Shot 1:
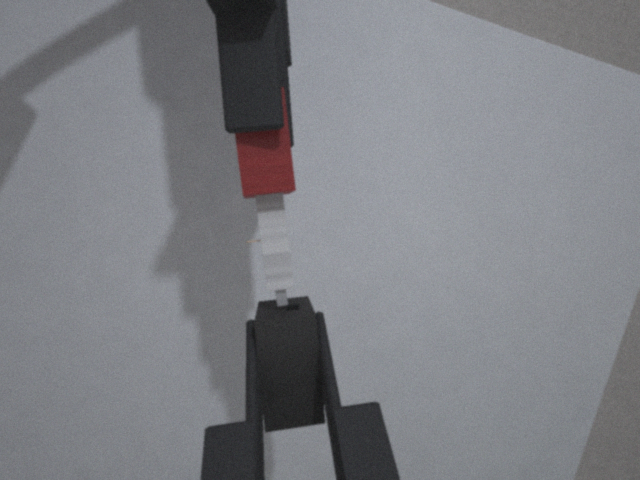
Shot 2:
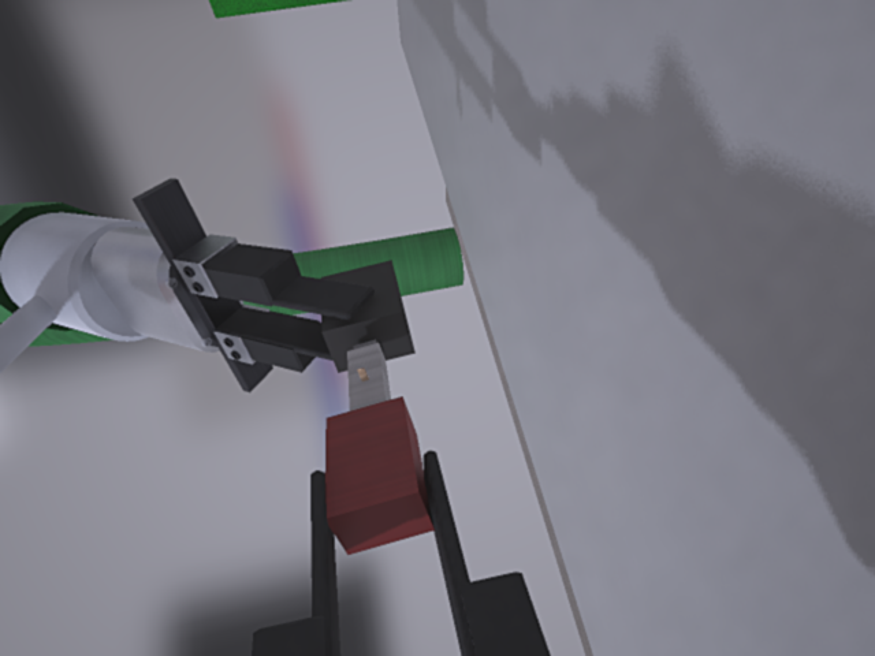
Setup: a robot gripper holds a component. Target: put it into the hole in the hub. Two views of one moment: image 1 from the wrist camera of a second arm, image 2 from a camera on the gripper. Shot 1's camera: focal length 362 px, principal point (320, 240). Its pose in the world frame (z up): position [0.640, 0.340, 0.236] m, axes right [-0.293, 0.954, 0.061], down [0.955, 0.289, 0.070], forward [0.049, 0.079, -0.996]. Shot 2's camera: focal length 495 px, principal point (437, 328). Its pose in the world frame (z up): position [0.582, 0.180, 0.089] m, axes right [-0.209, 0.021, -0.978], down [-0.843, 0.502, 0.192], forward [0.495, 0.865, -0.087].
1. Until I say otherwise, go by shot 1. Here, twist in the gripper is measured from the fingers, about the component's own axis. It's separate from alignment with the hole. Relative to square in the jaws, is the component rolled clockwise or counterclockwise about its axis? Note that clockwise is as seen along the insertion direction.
Counterclockwise

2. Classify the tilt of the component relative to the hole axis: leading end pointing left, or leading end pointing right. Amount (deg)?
Right, 2°

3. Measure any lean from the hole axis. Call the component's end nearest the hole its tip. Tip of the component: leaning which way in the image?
Right

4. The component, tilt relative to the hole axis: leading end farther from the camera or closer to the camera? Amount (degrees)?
Farther, 1°

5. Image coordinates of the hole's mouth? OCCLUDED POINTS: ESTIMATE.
(292, 307)

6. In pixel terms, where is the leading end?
(282, 303)

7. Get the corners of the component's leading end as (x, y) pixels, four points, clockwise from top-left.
(276, 301), (285, 299), (287, 305), (277, 306)

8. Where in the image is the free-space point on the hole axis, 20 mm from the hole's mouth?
(287, 255)

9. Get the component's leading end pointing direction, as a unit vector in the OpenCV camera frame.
[0.11, 0.99, 0.09]

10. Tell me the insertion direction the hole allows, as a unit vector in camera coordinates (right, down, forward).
[0.09, 0.99, 0.06]

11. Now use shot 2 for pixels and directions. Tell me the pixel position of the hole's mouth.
(369, 349)

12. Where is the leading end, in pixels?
(366, 346)

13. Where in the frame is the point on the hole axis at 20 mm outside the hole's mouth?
(374, 385)

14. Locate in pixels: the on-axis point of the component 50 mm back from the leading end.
(375, 449)

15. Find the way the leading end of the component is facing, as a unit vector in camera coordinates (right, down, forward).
[-0.17, -0.57, 0.80]

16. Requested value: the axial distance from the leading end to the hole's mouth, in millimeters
2.1 mm

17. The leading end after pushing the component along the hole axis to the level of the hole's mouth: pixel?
(365, 342)

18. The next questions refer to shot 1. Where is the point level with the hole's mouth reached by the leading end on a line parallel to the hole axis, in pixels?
(282, 308)
